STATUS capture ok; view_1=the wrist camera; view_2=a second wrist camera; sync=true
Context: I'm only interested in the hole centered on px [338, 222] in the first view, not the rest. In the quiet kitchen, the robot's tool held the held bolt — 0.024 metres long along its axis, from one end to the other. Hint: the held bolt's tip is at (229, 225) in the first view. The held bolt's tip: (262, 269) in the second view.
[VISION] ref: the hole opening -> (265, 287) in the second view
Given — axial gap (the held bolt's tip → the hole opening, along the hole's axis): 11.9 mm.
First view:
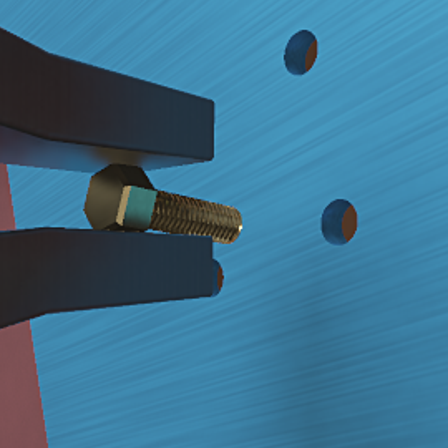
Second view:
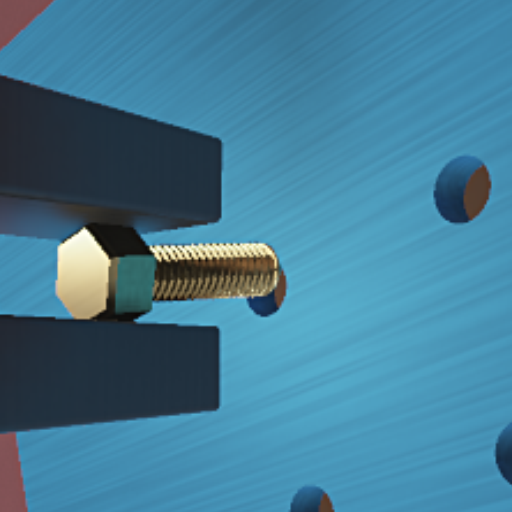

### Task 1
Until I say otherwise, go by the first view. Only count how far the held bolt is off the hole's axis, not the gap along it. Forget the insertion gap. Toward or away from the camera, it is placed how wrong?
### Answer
Too far away from the camera
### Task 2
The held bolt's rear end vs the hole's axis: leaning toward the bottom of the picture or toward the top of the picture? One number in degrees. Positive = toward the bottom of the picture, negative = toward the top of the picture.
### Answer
-6
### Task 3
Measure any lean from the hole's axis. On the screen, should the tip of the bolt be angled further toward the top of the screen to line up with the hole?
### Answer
Yes
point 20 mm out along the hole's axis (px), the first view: (245, 214)
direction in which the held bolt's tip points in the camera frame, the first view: [0.77, 0.10, 0.63]
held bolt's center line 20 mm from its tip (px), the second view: (116, 275)
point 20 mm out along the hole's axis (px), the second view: (137, 276)
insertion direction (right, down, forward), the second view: [0.78, 0.00, 0.62]
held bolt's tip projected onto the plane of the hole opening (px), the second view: (336, 276)
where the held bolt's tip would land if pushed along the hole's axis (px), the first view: (282, 229)
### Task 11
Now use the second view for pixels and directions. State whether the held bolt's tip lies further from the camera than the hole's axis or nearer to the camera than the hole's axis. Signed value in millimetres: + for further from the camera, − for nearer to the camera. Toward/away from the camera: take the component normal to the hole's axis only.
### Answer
-11.3
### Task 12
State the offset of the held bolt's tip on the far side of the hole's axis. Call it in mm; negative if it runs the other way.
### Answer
-11.3
